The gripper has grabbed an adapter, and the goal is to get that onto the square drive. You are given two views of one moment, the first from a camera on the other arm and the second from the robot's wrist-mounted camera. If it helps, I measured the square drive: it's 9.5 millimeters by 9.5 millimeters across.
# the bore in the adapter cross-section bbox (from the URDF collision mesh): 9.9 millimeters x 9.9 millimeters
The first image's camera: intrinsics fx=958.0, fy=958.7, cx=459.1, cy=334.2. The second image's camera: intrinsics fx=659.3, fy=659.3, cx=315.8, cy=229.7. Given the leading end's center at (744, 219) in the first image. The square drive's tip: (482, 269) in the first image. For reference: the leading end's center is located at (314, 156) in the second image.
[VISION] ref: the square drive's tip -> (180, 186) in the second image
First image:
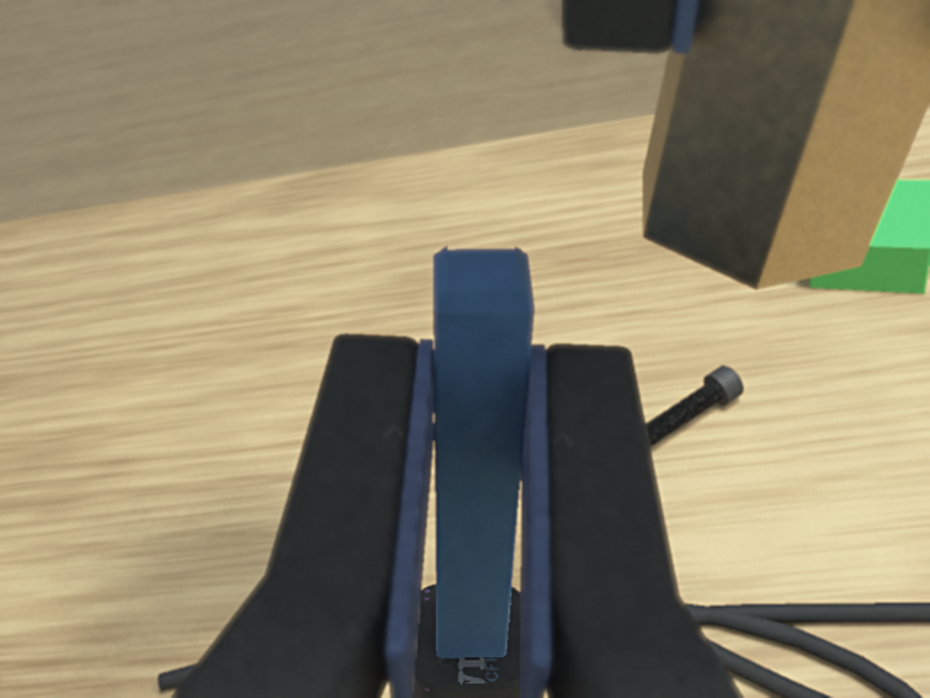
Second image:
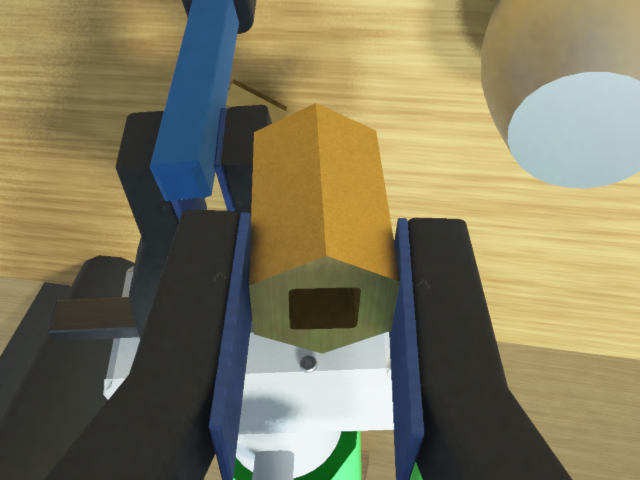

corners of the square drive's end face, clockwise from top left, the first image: (441, 245), (520, 245), (526, 295), (441, 295)
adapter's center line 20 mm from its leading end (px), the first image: (805, 24)
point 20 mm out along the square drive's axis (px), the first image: (489, 75)
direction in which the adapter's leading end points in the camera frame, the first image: [-0.06, 0.75, 0.66]
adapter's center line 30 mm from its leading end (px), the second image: (323, 296)
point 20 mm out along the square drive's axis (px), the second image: (163, 271)
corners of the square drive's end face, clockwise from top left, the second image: (153, 173), (194, 168), (206, 198), (166, 202)
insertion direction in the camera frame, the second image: [0.01, -0.75, 0.66]
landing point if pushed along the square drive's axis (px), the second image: (314, 149)
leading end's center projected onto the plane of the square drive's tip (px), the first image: (740, 235)

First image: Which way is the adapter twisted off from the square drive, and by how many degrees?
Clockwise, 9.3°

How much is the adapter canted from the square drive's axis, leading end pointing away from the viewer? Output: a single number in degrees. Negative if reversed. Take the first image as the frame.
-0.7

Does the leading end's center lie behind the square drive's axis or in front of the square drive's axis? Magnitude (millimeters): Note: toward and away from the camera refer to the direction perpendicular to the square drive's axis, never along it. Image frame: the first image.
behind, 11 mm

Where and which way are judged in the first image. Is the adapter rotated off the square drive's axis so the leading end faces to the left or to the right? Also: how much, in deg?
left, 2.8°

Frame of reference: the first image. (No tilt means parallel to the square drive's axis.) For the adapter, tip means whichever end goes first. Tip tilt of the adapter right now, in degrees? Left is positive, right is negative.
+2.8°
